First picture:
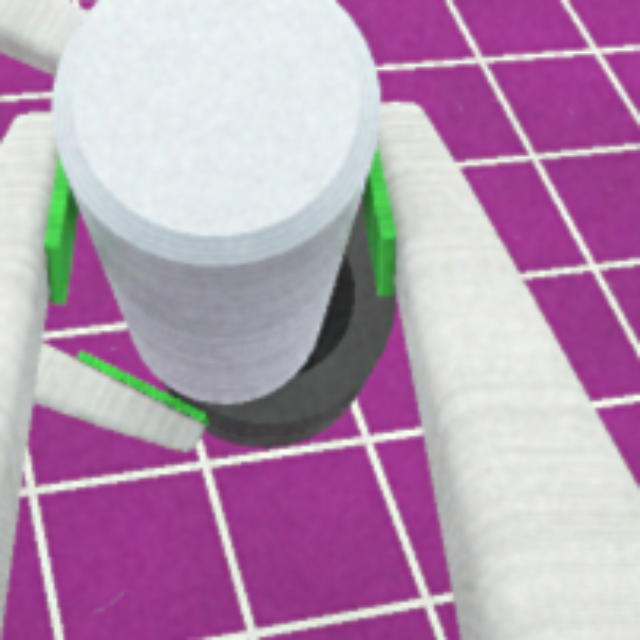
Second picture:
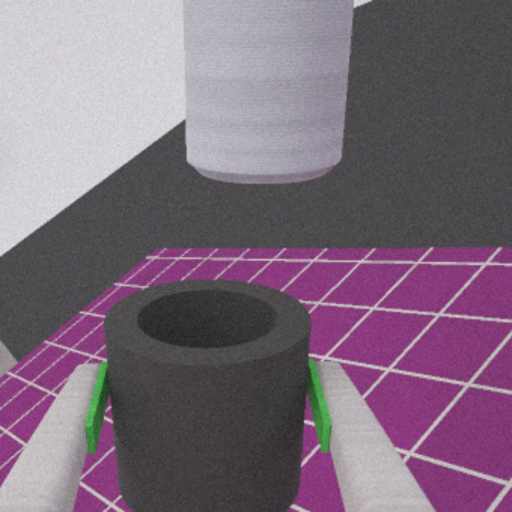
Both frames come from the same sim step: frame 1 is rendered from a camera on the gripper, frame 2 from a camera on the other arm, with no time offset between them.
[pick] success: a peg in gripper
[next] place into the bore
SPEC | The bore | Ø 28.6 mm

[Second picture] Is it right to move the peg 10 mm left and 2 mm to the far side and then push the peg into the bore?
Yes. It's already straight, so go ahead.
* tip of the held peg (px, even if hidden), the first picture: (224, 306)
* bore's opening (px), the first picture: (266, 290)
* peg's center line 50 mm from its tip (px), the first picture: (220, 217)
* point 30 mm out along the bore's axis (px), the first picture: (270, 247)
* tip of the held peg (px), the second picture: (262, 168)
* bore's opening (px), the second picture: (206, 316)
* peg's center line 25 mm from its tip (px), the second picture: (267, 11)
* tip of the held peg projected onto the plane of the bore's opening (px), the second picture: (258, 320)
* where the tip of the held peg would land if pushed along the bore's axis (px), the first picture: (225, 342)
